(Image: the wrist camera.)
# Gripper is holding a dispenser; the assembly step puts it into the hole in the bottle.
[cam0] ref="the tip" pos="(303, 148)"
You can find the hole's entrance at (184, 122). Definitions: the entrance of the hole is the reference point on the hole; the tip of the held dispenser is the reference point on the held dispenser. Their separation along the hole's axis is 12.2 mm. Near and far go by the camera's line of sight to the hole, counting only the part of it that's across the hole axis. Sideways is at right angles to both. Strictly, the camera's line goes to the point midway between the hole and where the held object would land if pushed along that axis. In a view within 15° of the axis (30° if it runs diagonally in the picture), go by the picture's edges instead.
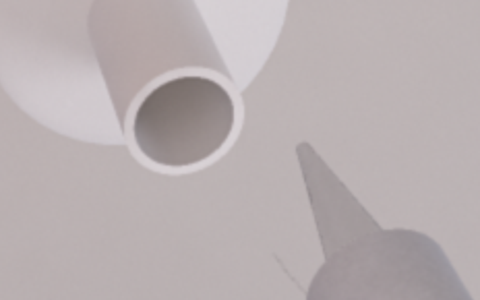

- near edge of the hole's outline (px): (164, 83)
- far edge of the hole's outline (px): (203, 159)
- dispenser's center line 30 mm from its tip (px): (373, 281)
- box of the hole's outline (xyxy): [134, 76, 234, 166]
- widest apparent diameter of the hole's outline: 104 px
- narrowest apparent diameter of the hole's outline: 85 px
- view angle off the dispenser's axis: 37.7°
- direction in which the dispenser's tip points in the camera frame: [-0.16, -0.69, 0.71]
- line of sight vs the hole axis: 34.6°
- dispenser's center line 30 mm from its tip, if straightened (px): (373, 281)
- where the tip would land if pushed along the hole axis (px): (279, 102)
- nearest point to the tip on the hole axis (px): (203, 169)
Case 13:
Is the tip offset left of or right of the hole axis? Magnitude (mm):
right, 13.5 mm
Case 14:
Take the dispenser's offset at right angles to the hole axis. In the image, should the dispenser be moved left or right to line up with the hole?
Left
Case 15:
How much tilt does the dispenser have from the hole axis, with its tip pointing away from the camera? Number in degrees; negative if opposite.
0.2
